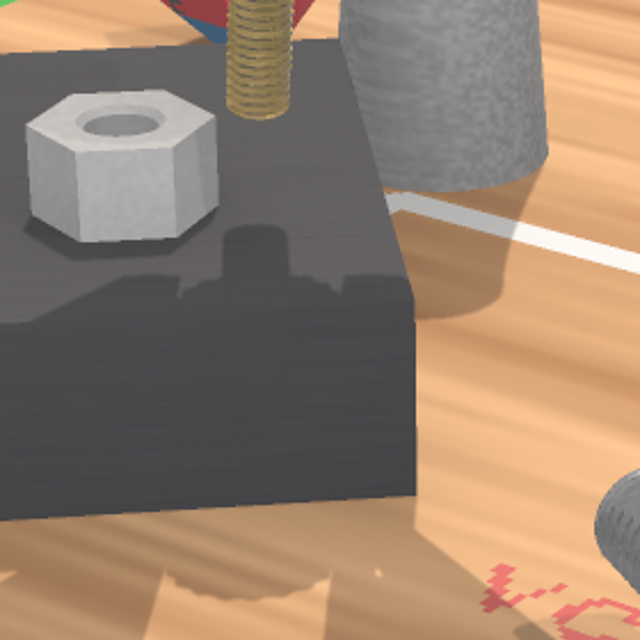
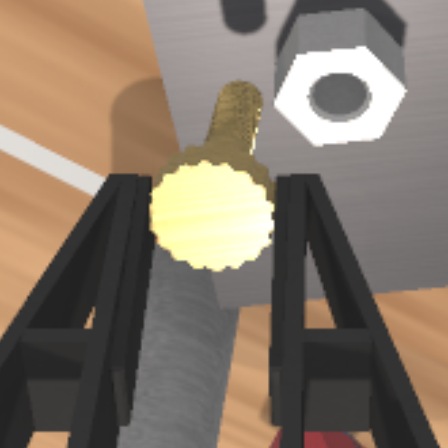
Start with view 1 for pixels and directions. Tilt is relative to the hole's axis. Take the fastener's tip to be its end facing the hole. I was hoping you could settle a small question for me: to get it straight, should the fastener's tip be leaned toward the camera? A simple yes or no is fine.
Yes
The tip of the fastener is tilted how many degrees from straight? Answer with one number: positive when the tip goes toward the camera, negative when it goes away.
-10°
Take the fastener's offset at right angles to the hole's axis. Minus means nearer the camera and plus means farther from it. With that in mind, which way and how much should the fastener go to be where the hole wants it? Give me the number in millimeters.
+1.9 mm
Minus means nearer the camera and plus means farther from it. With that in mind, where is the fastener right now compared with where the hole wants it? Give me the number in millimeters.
-1.9 mm
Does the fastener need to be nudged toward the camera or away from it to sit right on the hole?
Away from it
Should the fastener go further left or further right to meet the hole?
left
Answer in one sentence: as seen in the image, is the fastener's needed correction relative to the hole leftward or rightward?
Its needed correction is leftward.
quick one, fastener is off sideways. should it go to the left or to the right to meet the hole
to the left
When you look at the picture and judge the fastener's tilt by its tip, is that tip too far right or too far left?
The tip is too far left.
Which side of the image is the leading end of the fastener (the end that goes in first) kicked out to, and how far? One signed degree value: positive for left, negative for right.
3°
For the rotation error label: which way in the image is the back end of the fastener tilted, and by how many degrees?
Right, 3°
